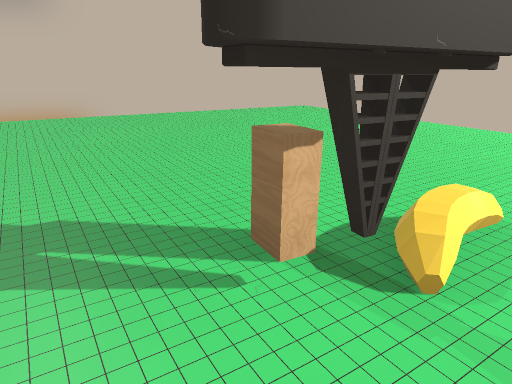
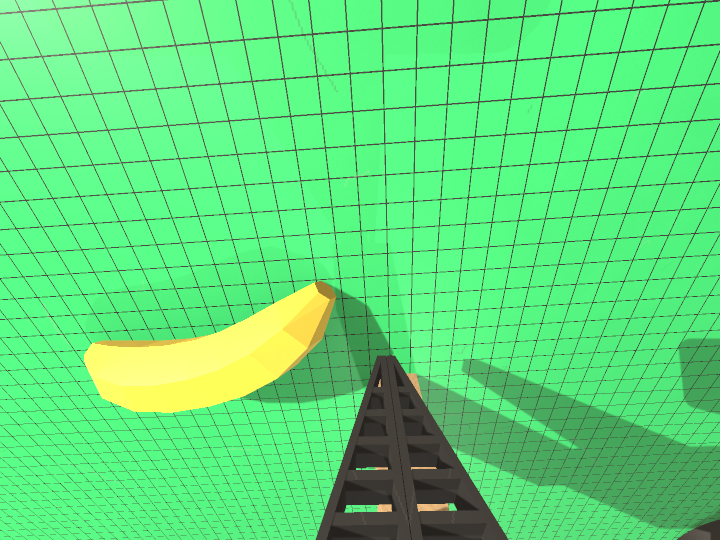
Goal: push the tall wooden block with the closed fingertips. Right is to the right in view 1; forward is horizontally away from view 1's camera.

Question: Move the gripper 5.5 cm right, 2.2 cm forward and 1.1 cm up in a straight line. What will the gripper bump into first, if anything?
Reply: Nothing
